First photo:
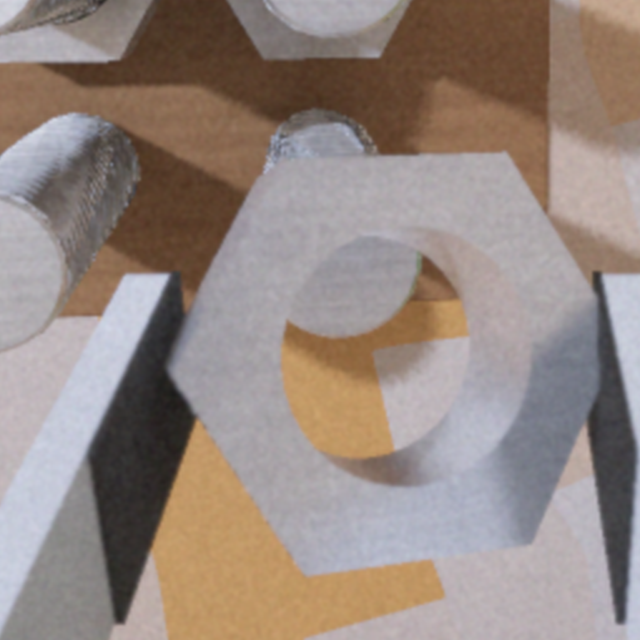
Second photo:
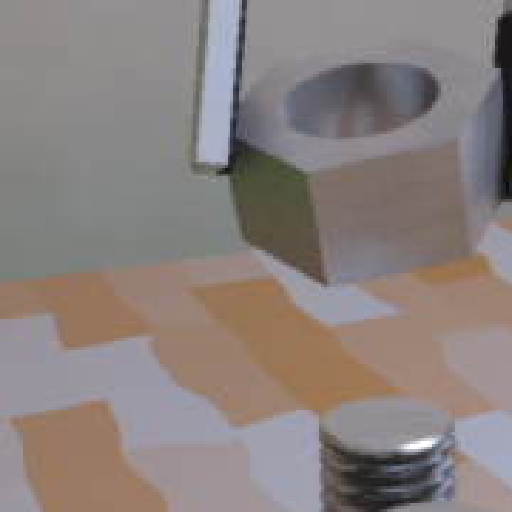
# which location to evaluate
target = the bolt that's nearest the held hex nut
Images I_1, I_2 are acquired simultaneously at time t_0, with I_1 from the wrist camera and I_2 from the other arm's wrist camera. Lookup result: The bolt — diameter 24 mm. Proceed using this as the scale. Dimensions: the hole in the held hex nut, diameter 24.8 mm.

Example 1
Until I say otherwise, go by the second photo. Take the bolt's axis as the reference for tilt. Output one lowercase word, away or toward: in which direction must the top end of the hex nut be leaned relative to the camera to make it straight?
away
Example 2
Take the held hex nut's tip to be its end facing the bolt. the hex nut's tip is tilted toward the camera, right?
no
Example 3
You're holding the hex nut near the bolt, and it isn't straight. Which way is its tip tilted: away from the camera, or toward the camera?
away
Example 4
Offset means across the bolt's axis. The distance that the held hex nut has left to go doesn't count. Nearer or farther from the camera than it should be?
farther
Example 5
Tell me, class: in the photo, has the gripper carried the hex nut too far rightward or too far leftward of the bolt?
It has carried it too far leftward.
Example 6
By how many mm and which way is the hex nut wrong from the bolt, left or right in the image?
1 mm left
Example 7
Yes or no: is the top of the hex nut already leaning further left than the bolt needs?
yes
